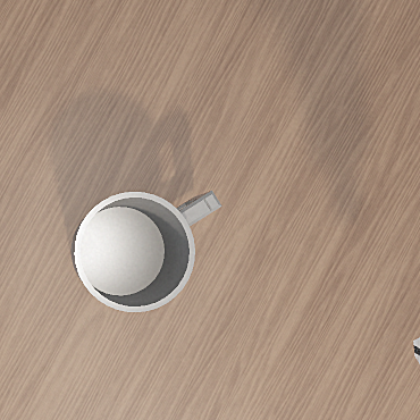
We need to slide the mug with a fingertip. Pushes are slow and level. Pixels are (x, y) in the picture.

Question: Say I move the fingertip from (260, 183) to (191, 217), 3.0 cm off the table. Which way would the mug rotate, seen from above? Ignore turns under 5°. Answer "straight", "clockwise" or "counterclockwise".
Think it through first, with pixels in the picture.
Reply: In the picture, it goes mostly left.
The center of mass is at (132, 246).
The push's line passes through the center of mass.
Pushing left, through the center of mass, slides it with almost no turn.
Answer: straight
